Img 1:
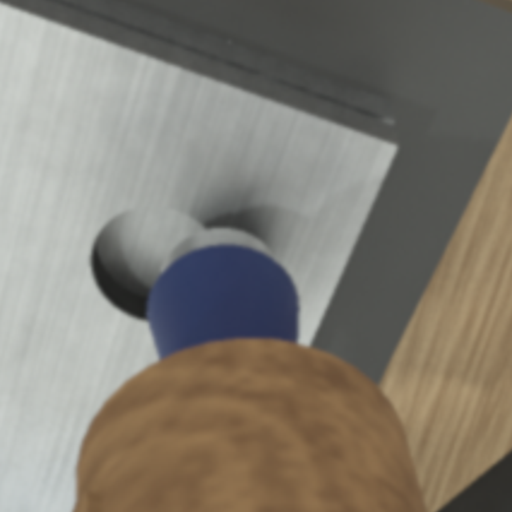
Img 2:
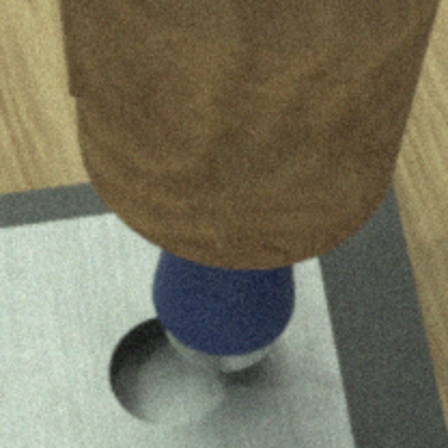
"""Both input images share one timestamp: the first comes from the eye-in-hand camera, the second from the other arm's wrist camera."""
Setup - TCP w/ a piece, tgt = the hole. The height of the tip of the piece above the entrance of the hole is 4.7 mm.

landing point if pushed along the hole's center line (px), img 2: (222, 339)
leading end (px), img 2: (221, 324)
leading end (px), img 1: (219, 279)
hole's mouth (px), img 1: (156, 266)
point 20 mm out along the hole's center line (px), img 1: (143, 344)
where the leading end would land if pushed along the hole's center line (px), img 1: (221, 262)
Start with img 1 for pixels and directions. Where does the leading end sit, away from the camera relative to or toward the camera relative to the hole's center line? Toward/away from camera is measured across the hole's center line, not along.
toward
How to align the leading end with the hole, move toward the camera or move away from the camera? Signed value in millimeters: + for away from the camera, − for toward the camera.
2.1
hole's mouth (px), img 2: (170, 369)
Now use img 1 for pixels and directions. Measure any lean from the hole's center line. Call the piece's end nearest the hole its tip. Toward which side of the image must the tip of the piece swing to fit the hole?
Right
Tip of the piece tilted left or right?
Left
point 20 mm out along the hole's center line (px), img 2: (157, 301)
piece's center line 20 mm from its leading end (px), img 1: (230, 362)
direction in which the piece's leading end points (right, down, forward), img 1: [-0.11, -0.66, 0.75]
